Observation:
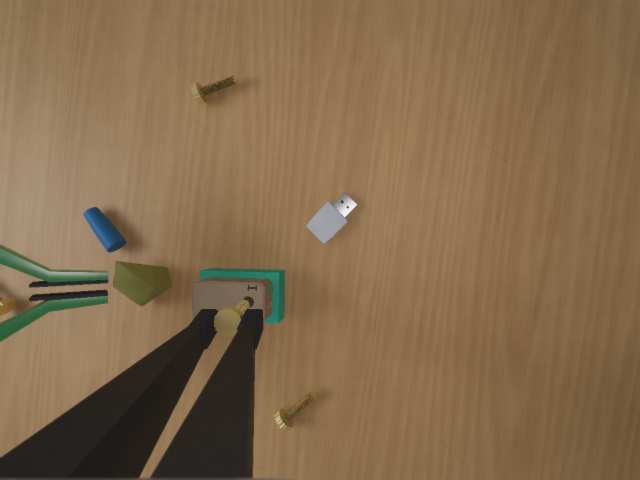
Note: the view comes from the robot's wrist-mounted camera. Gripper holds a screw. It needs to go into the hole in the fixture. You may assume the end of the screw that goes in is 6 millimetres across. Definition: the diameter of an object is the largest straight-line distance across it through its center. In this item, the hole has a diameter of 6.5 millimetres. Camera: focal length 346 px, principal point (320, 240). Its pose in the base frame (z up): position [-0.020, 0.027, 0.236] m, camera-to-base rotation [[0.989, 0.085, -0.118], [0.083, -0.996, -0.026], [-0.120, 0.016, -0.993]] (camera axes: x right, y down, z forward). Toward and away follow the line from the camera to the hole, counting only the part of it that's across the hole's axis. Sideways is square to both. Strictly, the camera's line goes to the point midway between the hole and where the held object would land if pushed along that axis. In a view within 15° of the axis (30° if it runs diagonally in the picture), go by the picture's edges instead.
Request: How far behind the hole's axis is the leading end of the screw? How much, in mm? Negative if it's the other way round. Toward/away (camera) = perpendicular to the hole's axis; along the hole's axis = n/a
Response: -0.7
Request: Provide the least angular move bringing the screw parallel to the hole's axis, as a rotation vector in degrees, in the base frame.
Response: [-6, -4, 0]
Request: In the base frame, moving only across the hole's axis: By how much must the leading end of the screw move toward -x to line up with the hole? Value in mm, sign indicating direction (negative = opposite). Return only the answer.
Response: 0.7
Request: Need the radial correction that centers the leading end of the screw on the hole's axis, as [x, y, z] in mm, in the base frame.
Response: [-0.7, -0.3, 0.0]
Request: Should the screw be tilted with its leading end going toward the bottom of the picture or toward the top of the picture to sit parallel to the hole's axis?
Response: Down
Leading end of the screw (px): (244, 304)
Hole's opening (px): (248, 302)
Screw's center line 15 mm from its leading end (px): (236, 313)
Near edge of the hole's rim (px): (252, 299)
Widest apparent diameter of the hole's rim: 11 px
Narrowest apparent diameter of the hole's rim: 10 px
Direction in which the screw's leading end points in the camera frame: [0.07, -0.13, 0.99]
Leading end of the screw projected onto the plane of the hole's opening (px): (249, 301)
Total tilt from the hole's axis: 7°
